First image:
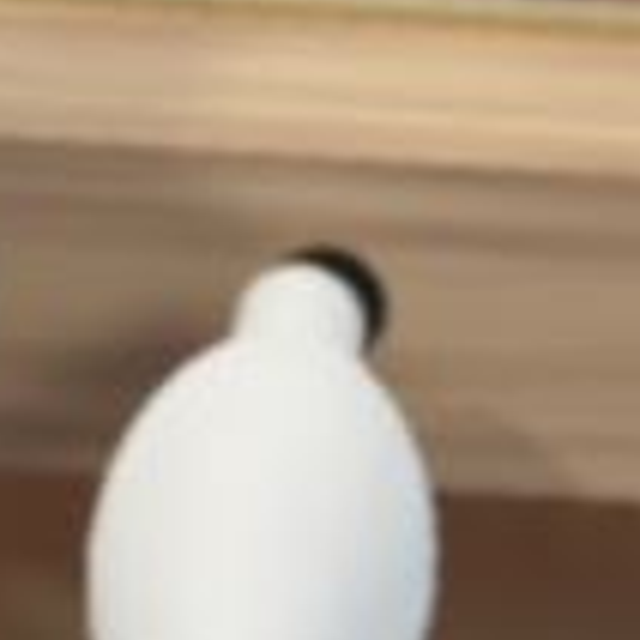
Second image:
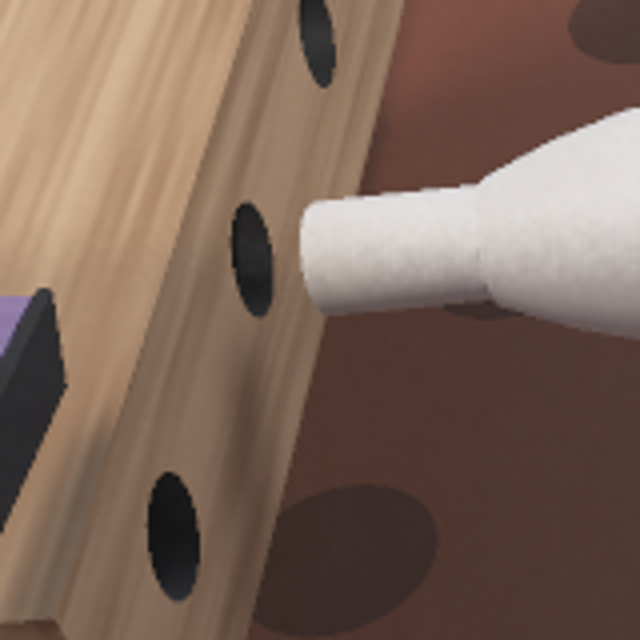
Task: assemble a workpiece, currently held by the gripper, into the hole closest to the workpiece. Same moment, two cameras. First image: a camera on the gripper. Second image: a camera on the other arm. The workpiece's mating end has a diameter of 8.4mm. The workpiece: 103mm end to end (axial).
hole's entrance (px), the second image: [253, 260]
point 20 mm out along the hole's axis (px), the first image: [309, 422]
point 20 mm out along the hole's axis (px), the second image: [521, 233]
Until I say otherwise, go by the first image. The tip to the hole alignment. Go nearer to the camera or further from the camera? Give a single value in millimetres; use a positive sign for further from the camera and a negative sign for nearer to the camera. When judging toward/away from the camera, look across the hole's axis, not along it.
+0.4
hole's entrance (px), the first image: [326, 305]
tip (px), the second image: [319, 259]
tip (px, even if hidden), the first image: [299, 325]
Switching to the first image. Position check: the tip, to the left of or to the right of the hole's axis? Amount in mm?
left, 1.6 mm
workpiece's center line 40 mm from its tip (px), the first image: [260, 588]
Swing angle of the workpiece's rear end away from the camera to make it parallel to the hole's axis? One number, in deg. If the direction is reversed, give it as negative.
0
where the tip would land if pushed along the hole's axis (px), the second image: [246, 267]
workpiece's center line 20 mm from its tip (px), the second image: [591, 231]
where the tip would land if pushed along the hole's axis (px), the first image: [304, 295]
